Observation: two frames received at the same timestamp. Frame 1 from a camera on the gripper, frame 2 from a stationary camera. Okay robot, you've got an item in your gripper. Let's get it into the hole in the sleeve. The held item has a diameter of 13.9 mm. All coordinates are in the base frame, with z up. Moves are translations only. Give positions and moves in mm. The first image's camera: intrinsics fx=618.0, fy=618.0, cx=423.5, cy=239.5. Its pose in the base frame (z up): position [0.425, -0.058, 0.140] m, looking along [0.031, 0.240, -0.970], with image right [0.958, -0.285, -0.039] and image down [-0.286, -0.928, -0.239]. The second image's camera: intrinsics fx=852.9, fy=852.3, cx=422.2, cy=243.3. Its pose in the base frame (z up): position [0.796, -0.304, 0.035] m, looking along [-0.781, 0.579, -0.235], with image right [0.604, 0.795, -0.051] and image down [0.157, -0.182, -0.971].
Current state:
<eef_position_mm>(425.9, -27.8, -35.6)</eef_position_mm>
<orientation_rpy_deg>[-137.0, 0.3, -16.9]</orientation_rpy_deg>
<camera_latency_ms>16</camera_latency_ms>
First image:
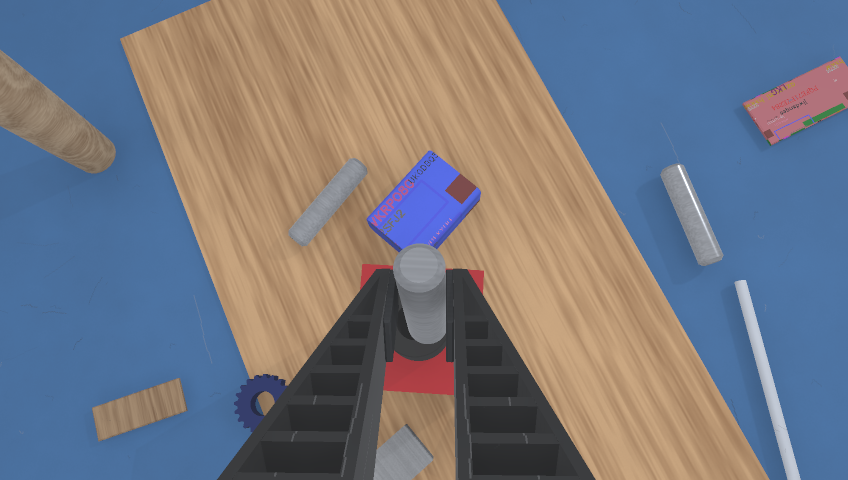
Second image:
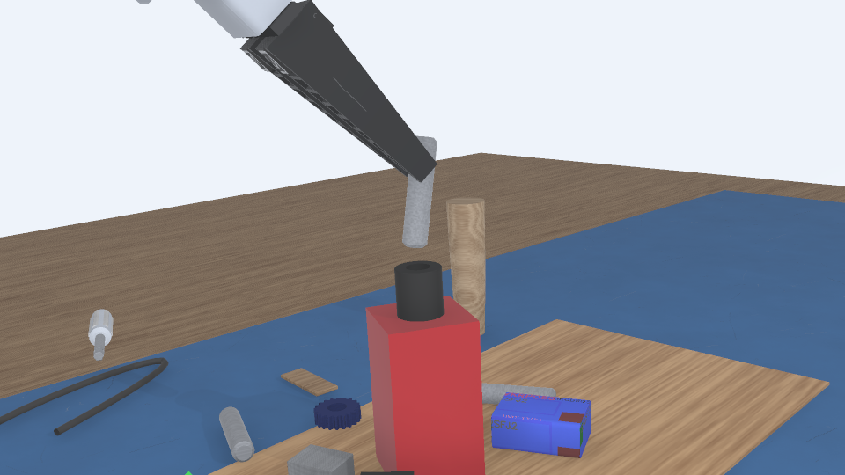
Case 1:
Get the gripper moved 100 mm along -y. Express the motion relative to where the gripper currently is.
(0.0, -100.0, 0.0)
